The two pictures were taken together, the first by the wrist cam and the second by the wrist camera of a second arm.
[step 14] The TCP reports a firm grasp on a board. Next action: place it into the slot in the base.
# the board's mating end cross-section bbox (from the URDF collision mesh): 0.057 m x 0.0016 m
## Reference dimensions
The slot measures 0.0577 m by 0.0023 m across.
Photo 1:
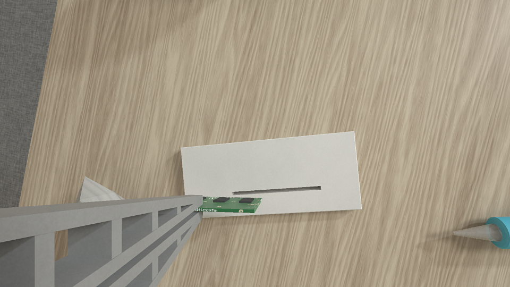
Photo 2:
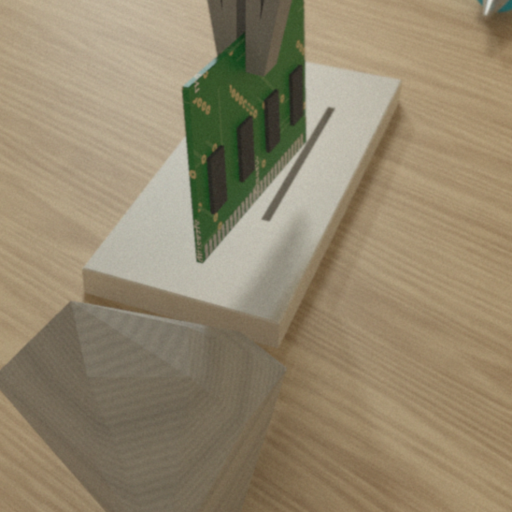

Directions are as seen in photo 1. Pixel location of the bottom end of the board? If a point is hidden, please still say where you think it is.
(216, 197)
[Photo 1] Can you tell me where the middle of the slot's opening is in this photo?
(275, 190)
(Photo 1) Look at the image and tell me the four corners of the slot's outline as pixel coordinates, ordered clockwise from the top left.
(232, 191), (320, 185), (320, 189), (232, 195)
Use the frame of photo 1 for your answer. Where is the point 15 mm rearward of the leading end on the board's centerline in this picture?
(209, 201)
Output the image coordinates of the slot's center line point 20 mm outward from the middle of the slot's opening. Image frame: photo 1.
(273, 197)
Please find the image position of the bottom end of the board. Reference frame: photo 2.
(256, 197)
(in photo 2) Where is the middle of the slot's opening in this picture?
(301, 159)
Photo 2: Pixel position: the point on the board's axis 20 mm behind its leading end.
(252, 122)
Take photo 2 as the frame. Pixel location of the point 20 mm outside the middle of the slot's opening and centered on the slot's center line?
(305, 95)
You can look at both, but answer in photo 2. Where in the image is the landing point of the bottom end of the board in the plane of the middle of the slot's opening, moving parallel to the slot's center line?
(254, 237)
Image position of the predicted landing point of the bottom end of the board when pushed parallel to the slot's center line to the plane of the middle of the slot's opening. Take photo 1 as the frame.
(221, 194)
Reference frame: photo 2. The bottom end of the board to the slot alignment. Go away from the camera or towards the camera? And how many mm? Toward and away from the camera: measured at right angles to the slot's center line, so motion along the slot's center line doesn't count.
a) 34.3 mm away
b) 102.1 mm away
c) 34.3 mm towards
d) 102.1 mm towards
a
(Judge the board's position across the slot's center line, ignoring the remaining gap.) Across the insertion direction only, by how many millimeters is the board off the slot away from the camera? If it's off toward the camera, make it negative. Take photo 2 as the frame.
-34.3 mm
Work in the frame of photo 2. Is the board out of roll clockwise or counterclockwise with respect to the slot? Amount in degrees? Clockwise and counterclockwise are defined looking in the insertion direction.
5 degrees clockwise
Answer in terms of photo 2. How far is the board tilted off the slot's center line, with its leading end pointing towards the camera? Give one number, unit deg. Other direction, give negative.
4
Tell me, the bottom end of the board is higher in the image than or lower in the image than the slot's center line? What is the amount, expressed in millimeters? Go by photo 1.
3.2 mm lower
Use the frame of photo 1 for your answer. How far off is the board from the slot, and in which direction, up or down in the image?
3.2 mm down
